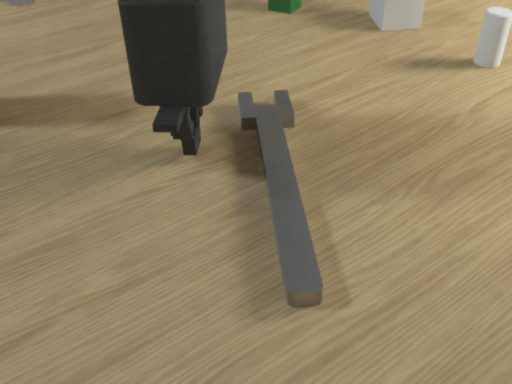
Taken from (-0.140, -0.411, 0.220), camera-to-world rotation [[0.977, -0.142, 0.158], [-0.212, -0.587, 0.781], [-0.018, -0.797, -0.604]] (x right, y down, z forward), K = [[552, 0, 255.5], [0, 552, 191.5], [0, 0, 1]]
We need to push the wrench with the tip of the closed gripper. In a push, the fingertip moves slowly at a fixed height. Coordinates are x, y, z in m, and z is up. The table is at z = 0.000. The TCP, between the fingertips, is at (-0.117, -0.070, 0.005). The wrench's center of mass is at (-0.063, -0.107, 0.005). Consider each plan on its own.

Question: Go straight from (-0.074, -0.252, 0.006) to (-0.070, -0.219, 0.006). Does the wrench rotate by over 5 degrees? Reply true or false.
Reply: false

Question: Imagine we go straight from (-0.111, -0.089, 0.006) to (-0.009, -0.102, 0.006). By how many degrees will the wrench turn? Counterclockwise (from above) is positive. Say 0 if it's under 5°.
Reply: -24

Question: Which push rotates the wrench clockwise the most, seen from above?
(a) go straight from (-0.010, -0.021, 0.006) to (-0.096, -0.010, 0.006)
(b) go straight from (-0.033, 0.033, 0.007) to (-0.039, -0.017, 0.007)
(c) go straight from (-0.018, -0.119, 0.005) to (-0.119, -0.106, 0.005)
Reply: (c)

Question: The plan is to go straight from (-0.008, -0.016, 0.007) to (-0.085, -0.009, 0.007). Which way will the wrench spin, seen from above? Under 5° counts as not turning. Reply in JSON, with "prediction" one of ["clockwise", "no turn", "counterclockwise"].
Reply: {"prediction": "counterclockwise"}

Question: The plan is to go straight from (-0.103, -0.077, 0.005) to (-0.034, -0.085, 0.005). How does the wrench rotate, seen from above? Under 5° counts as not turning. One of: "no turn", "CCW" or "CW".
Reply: CW

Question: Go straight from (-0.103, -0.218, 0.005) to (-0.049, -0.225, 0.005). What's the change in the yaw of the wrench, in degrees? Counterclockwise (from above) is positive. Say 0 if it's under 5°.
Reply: 16

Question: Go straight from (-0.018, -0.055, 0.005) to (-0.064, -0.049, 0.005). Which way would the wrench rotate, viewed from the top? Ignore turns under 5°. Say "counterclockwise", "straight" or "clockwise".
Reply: counterclockwise

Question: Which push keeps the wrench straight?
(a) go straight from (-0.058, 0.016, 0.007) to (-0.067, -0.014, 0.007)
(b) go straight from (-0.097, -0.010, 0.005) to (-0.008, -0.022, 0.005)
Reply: (a)
